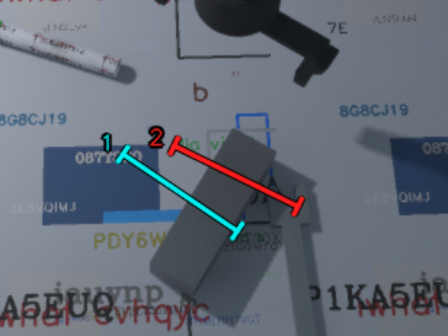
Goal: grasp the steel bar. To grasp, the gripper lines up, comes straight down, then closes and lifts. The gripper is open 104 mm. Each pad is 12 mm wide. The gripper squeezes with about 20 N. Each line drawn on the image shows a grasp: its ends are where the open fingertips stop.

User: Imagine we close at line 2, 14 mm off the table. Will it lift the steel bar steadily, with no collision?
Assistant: No
